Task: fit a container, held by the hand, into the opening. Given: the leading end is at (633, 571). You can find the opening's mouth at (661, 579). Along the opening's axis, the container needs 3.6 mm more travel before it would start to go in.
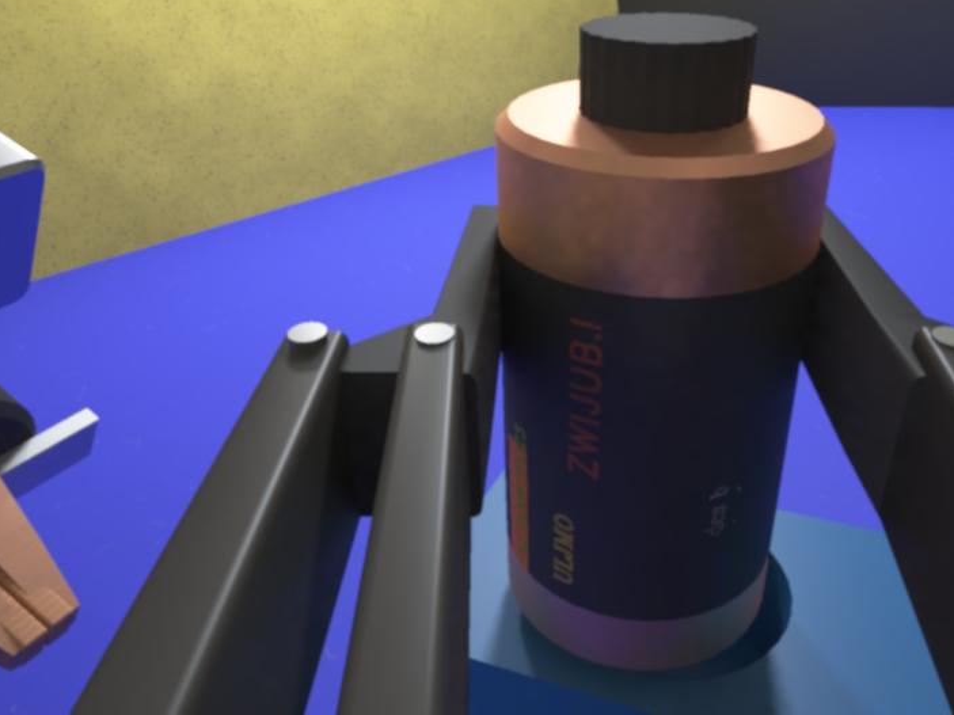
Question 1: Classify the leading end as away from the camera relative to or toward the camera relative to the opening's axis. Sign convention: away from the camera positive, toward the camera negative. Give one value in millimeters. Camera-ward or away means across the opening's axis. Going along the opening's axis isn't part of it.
-2.8
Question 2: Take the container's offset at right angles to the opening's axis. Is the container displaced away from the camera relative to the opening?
No
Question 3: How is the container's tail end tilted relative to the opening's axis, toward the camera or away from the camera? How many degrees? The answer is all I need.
toward, 4°
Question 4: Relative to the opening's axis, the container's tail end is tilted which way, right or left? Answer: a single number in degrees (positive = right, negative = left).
0
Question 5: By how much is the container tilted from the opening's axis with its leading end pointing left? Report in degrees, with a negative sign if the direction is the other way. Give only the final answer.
0
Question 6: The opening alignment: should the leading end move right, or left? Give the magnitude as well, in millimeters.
right, 5.8 mm
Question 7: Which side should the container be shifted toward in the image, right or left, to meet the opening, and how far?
Right, 5.8 mm
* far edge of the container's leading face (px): (639, 496)
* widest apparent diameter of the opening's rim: 258 px
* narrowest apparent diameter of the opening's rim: 176 px
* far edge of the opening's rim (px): (664, 502)
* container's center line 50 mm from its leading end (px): (646, 358)
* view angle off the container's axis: 45°
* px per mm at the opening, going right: 5.0
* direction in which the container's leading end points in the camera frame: [0.01, 0.88, 0.47]
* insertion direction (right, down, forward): [0.00, 0.91, 0.41]
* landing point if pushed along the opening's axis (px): (632, 585)
